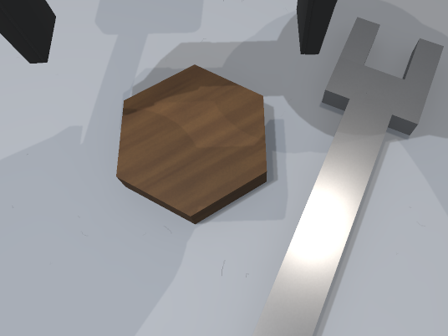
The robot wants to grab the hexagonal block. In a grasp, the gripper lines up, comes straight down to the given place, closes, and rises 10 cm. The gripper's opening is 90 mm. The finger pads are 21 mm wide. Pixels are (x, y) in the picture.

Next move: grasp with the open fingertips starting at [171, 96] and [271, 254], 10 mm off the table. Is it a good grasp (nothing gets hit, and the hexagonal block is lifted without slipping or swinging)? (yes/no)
no
